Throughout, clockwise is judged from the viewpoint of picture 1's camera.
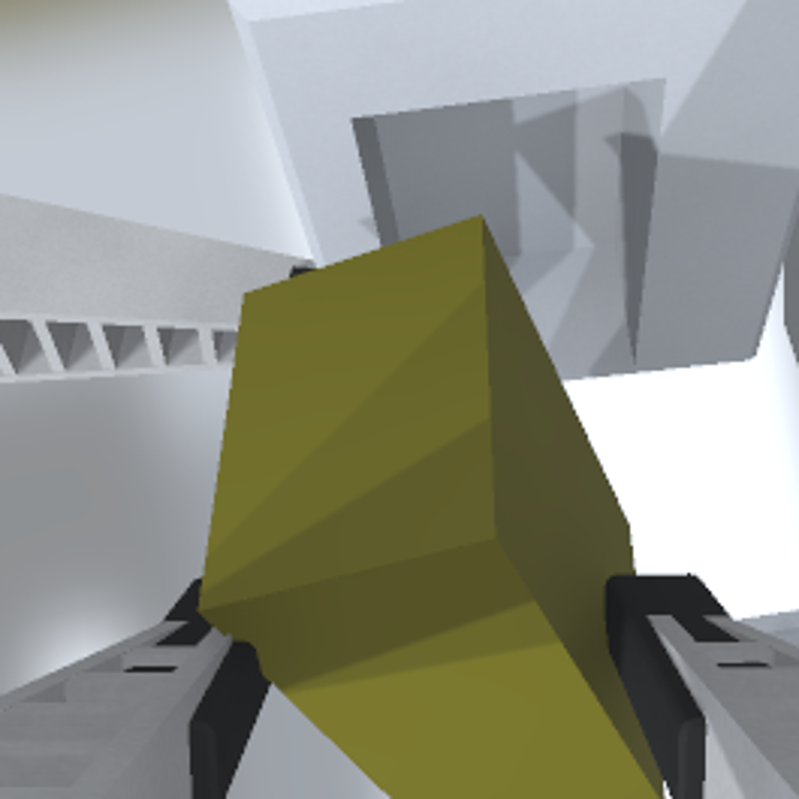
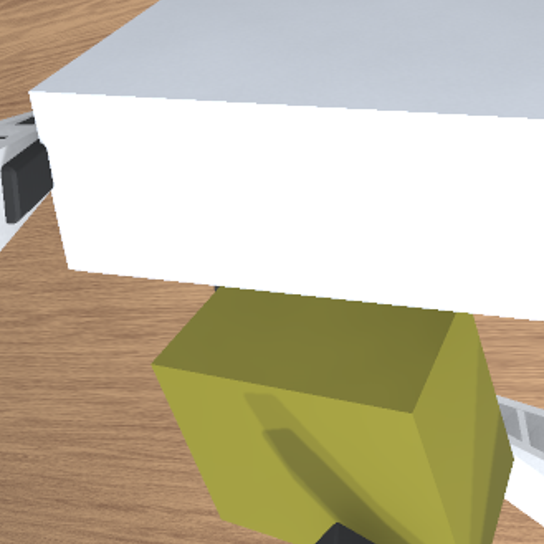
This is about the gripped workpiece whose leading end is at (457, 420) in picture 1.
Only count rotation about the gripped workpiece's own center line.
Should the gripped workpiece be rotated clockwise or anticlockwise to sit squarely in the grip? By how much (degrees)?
clockwise, 22 degrees
